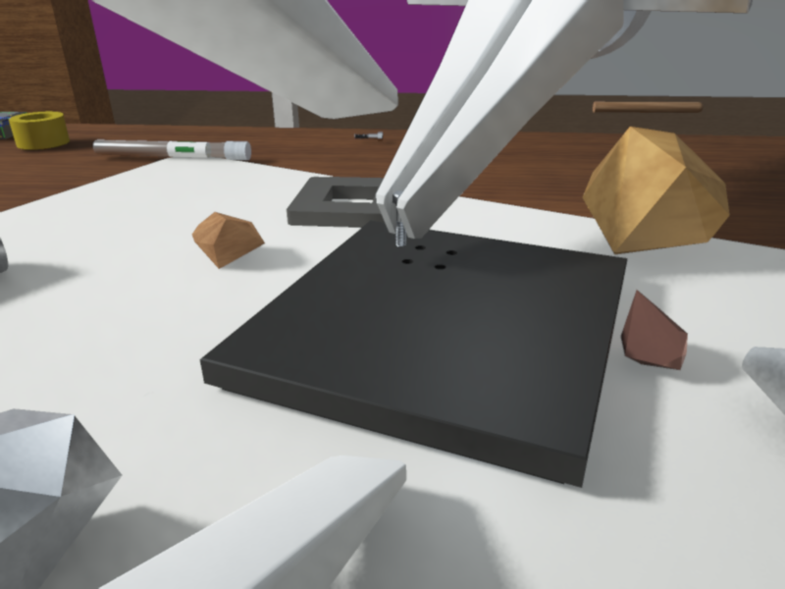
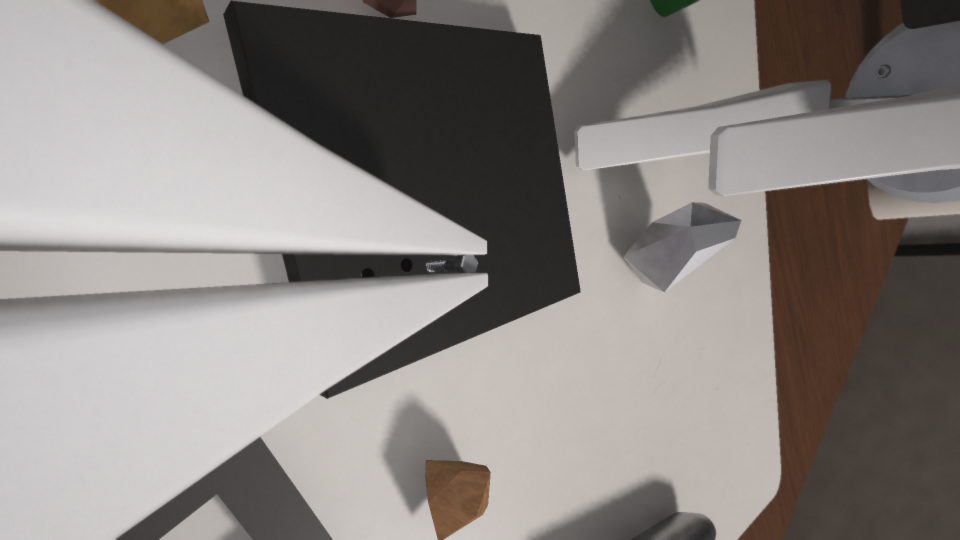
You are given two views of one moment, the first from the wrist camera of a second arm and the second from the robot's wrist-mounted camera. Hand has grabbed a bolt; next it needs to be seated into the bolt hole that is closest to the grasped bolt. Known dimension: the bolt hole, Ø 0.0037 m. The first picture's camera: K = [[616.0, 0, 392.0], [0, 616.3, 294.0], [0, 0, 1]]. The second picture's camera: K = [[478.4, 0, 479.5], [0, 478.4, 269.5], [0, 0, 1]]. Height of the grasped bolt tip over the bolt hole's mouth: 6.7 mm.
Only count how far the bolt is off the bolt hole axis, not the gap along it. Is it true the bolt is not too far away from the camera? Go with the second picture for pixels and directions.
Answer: No
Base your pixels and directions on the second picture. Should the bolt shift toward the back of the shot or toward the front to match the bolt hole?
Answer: Toward the front
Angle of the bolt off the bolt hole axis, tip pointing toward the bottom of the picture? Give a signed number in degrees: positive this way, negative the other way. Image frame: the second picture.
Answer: +1
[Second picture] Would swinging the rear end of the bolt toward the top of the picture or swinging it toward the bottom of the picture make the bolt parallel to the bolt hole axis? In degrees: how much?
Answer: down, 1°
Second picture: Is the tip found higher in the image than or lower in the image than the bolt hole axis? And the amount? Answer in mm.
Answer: lower, 0.5 mm
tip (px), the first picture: [400, 244]
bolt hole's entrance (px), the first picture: [407, 261]
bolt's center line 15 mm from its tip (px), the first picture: [401, 198]
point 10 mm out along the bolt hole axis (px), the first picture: [407, 232]
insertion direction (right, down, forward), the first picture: [0.01, 0.88, 0.47]
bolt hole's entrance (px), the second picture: [406, 265]
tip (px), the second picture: [430, 266]
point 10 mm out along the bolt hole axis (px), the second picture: [427, 264]
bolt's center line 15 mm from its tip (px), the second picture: [465, 264]
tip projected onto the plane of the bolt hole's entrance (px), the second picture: [416, 266]
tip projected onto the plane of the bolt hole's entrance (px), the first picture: [400, 264]
